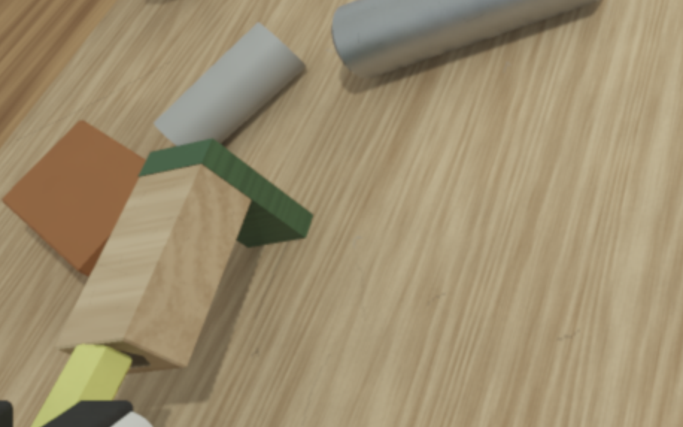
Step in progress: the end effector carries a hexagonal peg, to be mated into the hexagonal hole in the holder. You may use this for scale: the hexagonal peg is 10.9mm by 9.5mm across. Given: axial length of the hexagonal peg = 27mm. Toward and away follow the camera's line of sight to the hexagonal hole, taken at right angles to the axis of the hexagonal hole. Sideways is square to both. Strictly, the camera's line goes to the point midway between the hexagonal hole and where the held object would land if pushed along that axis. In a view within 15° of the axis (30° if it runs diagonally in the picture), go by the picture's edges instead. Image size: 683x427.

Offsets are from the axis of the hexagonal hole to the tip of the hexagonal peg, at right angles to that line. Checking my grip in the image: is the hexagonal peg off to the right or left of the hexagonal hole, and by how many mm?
Left, 2.8 mm

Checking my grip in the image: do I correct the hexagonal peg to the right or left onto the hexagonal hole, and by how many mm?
Right, 2.8 mm

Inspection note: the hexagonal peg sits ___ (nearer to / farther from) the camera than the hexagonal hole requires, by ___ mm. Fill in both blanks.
Nearer to, 2.4 mm

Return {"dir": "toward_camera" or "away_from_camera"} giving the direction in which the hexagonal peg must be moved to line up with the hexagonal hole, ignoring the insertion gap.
{"dir": "away_from_camera"}

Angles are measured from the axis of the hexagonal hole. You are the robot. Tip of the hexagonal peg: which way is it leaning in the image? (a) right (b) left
a
